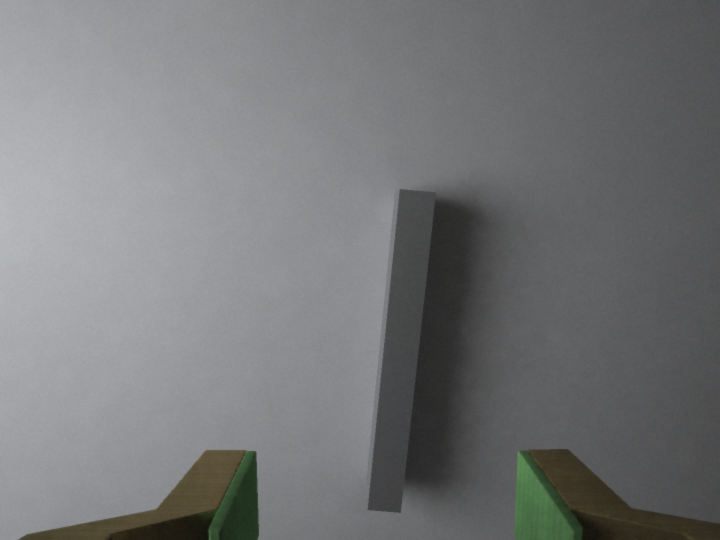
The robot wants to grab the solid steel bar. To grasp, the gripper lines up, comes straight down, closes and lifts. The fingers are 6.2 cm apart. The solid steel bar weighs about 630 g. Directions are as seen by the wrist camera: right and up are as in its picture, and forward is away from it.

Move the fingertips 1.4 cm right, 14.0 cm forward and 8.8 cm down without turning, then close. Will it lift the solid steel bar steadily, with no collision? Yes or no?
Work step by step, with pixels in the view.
Open fingertips: (341, 523) and (451, 523)
Their height above the table: 1.1 cm
Way in: clear.
Between the pads: nothing. They close 0.8 cm to the side of it.
Answer: No

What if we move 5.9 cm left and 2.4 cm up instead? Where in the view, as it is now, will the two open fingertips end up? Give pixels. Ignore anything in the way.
(13, 393) and (270, 392)

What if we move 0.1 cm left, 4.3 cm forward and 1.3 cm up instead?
(285, 391) and (467, 390)
